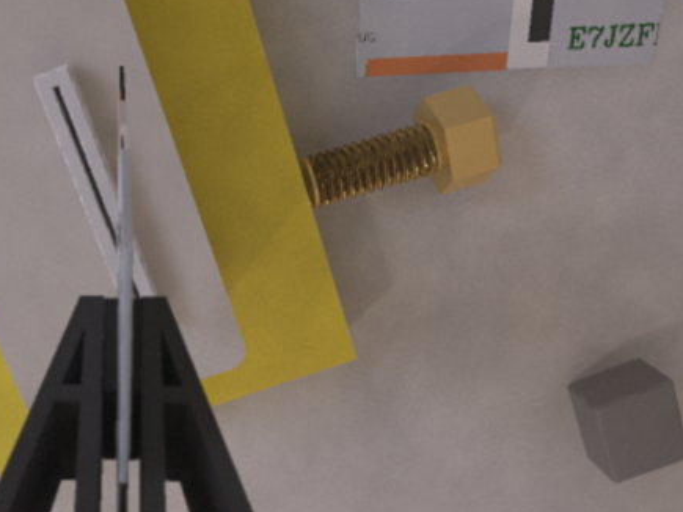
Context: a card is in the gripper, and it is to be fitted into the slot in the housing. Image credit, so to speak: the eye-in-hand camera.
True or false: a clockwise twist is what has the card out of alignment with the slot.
True
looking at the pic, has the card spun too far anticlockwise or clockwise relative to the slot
clockwise
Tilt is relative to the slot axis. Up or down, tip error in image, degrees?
Up 6.1°
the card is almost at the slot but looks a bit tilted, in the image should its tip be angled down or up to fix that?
its tip should be angled down.
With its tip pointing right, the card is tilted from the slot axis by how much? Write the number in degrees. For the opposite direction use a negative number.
-0.4
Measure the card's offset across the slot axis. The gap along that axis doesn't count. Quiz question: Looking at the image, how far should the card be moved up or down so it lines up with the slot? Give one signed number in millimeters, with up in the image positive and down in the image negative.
-5 mm
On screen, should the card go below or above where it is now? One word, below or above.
below
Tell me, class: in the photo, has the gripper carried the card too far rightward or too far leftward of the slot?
It has carried it too far rightward.
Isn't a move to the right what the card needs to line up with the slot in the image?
No
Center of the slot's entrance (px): (102, 206)
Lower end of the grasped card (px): (119, 204)
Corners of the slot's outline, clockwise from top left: (54, 93), (60, 91), (145, 309), (140, 310)
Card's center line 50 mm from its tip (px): (121, 324)
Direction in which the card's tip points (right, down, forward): [-0.02, -0.42, 0.91]
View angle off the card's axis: 19.8 degrees
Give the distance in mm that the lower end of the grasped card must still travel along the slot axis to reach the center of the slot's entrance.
Unclear when looking along the axis: roughly 15 to 33 mm. A side view would settle it.
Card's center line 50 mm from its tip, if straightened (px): (118, 289)
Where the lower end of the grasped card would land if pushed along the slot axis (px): (120, 185)
